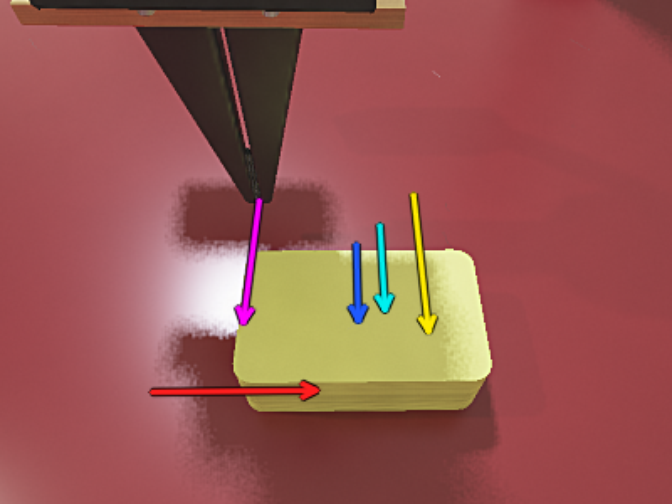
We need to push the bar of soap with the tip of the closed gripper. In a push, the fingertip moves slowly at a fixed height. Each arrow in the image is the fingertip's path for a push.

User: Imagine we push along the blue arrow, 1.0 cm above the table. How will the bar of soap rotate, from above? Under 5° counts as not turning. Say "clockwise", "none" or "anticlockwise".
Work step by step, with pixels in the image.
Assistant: The push goes from (356, 244) to (358, 320).
In the image, it goes mostly down.
The center of mass is at (360, 329). Projected to the push's height, it's at (360, 334).
The push's line passes through the center of mass.
Pushing down, through the center of mass, slides it with almost no turn.
Answer: none
